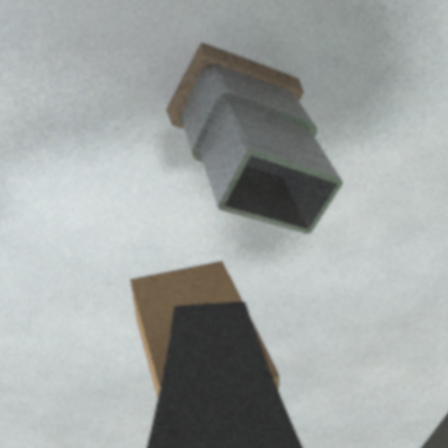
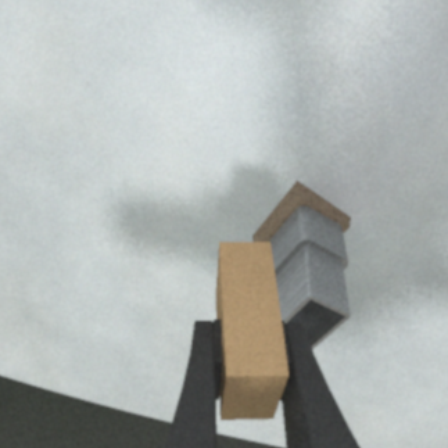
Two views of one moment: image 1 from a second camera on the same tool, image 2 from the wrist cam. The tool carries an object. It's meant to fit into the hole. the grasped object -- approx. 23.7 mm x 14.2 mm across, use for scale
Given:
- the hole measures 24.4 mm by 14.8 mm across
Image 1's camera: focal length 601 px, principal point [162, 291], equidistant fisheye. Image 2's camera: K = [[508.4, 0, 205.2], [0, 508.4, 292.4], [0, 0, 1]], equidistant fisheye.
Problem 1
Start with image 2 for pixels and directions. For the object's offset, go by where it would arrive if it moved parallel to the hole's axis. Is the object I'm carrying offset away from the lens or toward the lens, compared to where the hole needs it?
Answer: It's offset toward the lens.
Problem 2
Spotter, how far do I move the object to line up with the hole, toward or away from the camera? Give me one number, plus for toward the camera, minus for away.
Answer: -30 mm
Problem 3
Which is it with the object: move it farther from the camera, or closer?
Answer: Move it farther from the camera, 30 mm.
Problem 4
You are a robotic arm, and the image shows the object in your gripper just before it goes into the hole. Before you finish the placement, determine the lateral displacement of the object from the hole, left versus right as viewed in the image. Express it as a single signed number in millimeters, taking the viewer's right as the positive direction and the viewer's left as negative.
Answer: -20 mm
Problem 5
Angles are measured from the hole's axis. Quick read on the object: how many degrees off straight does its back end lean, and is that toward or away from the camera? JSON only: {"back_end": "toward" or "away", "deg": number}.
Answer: {"back_end": "away", "deg": 6}
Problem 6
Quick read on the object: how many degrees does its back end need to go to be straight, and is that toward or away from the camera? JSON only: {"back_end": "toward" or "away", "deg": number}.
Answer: {"back_end": "toward", "deg": 6}
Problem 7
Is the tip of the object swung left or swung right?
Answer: It's swung left.
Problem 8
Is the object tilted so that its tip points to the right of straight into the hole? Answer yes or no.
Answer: no
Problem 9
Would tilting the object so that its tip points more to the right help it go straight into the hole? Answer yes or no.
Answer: yes
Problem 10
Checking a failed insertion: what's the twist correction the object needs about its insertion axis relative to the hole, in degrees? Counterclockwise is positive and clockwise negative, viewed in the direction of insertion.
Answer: -26°
